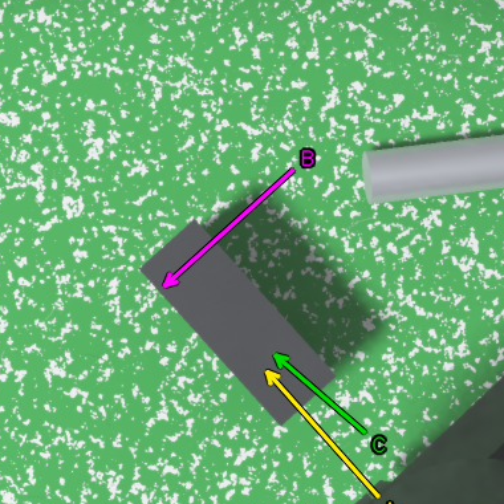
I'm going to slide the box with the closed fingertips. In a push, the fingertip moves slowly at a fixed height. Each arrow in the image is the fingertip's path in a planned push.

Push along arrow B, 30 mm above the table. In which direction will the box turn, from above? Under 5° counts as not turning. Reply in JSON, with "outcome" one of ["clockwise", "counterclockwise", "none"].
{"outcome": "counterclockwise"}
